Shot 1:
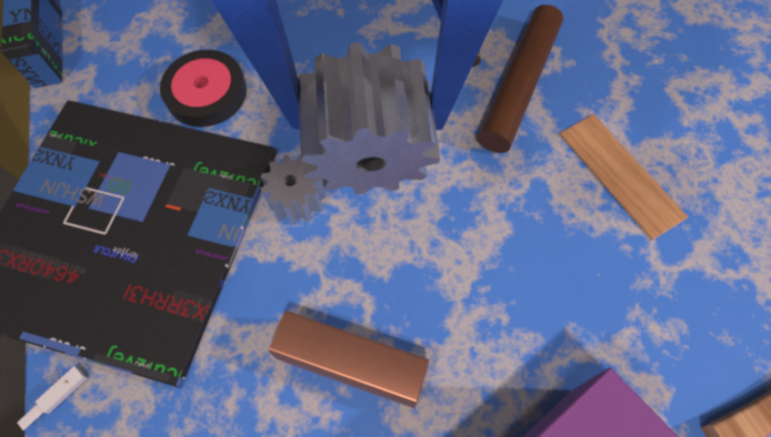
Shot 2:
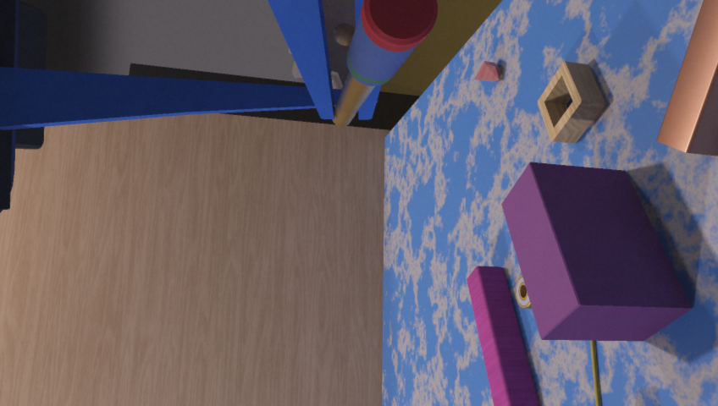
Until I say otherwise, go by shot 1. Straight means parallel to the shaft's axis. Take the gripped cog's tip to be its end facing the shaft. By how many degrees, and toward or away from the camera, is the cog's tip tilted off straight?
3 degrees, away from the camera.
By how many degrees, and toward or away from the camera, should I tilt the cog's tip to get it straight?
3 degrees, toward the camera.
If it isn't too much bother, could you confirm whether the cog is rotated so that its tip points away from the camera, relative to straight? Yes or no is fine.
Yes
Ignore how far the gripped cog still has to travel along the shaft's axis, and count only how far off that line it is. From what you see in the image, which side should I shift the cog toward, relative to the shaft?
The right
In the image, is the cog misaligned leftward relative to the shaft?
Yes
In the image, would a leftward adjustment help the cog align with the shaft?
No
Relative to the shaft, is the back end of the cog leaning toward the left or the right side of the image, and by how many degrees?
Toward the right side, 4 degrees
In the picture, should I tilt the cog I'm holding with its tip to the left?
No
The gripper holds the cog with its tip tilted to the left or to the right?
The tip is tilted to the left.
